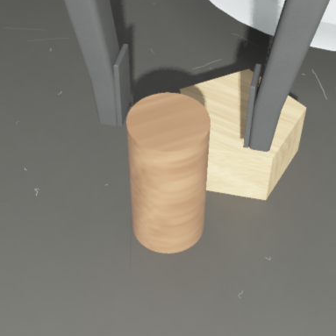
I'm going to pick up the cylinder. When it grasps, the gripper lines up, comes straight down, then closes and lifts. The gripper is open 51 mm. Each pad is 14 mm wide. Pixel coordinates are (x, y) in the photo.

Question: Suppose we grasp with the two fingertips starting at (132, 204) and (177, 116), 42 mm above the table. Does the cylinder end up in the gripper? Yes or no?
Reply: Yes
